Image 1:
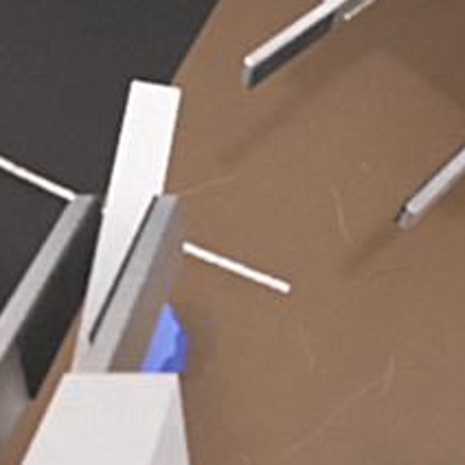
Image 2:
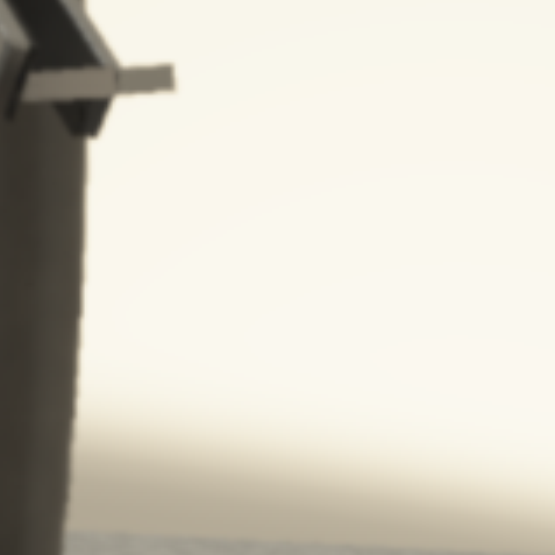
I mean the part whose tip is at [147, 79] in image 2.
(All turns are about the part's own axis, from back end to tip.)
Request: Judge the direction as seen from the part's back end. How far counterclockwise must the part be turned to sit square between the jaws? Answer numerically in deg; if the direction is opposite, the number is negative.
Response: 17
